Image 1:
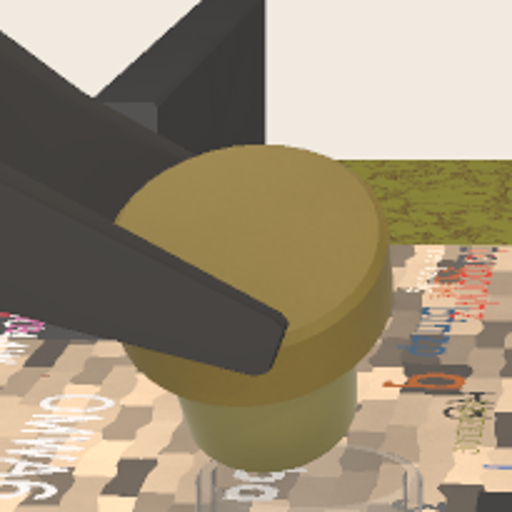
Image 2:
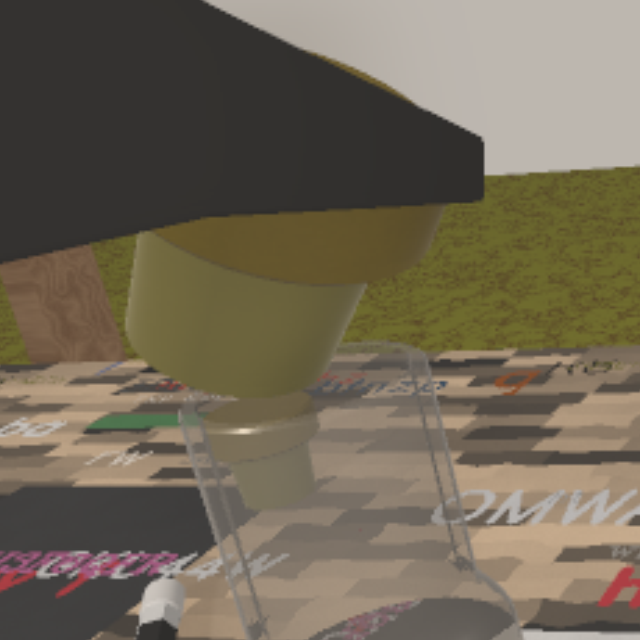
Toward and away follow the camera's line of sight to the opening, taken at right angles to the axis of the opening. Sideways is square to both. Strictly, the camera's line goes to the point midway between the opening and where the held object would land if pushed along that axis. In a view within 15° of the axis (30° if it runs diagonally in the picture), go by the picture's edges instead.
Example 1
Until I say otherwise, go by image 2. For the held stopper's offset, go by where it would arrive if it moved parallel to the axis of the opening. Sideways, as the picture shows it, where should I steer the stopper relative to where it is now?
Further right

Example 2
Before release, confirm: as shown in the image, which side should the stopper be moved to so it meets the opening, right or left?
Right

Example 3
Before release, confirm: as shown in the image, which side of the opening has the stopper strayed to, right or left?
Left

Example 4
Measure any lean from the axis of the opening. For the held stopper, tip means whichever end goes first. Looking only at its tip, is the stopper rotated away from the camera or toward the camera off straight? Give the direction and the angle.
Away from the camera, 25°

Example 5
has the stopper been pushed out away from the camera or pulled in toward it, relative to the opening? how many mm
pulled in toward the camera, 2 mm

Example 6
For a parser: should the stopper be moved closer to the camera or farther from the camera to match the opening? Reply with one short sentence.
It should be moved farther from the camera.

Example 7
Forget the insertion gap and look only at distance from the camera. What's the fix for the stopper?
Move it away from the camera.

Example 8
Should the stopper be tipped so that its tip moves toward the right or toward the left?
Its tip should move toward the right.

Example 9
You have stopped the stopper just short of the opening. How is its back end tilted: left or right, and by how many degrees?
Right, 24°

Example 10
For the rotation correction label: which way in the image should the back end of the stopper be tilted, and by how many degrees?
Left, 24°
